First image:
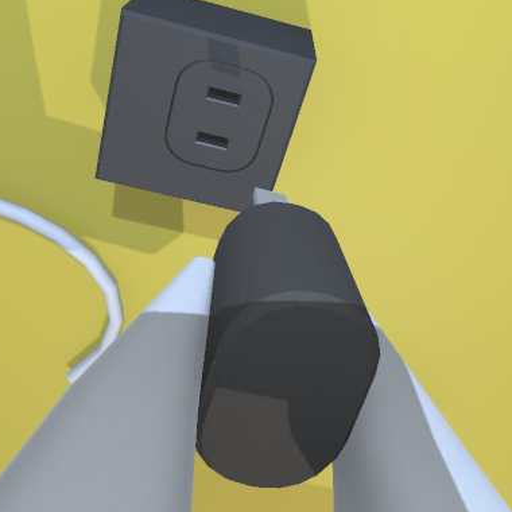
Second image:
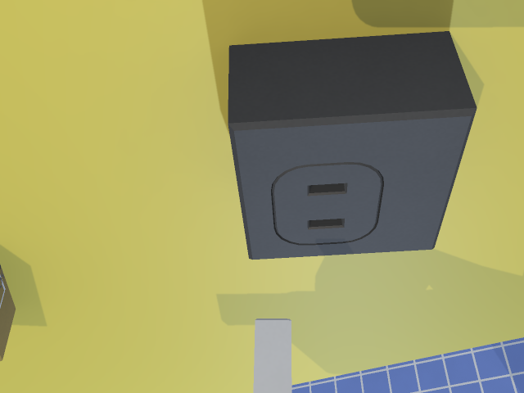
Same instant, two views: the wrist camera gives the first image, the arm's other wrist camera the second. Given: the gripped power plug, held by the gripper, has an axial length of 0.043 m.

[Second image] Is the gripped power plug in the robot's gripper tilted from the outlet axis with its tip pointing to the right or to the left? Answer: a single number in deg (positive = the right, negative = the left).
3.6

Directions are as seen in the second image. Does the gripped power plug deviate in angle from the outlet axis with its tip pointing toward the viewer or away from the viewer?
toward

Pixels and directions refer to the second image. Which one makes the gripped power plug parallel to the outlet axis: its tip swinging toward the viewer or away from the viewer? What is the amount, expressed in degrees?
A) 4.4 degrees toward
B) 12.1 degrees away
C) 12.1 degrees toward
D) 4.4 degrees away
B

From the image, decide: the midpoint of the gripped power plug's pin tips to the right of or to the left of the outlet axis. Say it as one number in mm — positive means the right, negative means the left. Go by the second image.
-12.6

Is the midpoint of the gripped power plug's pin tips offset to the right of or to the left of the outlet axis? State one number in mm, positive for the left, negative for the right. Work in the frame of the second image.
12.6

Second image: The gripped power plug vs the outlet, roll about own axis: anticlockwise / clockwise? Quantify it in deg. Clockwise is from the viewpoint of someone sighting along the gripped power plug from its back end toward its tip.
clockwise, 2.8 degrees

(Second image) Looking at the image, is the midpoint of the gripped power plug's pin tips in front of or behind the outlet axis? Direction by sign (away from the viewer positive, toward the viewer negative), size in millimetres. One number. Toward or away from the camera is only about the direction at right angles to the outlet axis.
-4.4

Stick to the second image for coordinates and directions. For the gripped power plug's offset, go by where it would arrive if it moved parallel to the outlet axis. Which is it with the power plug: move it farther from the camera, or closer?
Move it farther from the camera, 4.4 mm.

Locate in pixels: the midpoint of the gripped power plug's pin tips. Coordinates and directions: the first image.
[259, 222]

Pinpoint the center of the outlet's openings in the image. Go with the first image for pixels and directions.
[217, 119]

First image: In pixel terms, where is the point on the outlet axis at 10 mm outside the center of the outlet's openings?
[213, 139]

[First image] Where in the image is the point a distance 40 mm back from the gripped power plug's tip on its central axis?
[283, 378]

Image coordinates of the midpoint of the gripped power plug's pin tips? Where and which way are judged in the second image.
[273, 327]

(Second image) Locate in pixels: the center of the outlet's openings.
[326, 207]

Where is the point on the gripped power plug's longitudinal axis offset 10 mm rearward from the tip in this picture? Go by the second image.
[272, 383]

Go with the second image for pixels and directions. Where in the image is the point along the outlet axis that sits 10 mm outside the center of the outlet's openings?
[331, 245]

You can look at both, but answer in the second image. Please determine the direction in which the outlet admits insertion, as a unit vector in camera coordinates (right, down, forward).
[-0.03, -0.79, 0.62]

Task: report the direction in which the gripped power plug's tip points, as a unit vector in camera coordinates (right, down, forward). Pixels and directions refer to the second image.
[0.01, -0.90, 0.44]

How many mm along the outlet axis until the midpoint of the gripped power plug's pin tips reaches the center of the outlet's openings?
29.7 mm

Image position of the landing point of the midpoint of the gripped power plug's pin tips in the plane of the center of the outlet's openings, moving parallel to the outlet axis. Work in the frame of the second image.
[268, 199]

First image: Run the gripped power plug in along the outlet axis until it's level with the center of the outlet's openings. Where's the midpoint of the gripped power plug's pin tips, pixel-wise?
[263, 145]

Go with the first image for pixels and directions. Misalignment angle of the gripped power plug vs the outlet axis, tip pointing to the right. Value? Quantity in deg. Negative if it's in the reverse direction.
-4.7

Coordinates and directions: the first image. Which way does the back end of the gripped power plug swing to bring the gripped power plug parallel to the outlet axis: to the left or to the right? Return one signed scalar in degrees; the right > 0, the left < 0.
-4.7
